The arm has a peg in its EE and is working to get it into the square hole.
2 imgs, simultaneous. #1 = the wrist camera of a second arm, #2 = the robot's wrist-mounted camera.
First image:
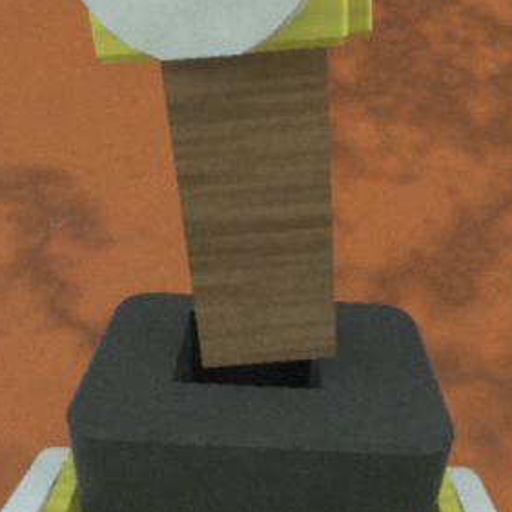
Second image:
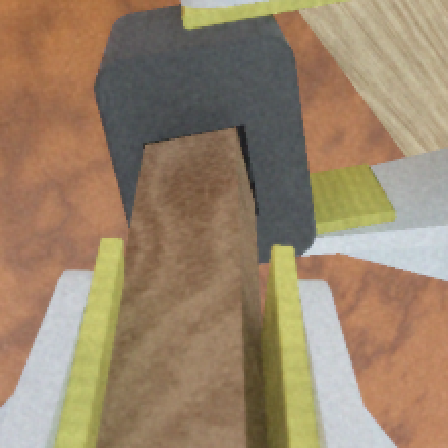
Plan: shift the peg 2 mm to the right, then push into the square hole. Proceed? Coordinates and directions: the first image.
Not yet. That move goes the wrong way. Tilt the peg's tail end 7.0° to the right and 5.1° toward the viewer, pivoting on its tip. Turn it 3.2° clockwise, as seen from its tail end. Move the peg 2 mm to the left. Then slide it straight in.
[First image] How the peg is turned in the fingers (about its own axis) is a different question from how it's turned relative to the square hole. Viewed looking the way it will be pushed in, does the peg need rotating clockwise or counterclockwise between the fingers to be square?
clockwise
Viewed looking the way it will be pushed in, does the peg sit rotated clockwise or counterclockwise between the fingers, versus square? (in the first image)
counterclockwise
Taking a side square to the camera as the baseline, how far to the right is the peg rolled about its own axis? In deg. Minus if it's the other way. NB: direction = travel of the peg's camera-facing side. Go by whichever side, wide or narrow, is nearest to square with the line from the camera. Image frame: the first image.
-0.2
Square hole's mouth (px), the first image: [250, 346]
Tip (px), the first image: [267, 333]
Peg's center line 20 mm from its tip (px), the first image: [248, 104]
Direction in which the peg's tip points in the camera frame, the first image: [0.08, 0.88, 0.47]
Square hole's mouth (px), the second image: [202, 180]
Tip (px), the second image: [201, 174]
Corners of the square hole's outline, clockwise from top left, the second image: [141, 143], [244, 124], [259, 215], [162, 232]
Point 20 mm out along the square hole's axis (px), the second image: [210, 265]
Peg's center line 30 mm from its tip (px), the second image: [192, 358]
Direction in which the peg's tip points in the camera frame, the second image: [0.00, -0.56, 0.83]
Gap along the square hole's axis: 2 mm
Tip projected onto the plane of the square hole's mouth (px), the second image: [200, 169]
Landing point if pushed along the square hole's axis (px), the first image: [266, 347]
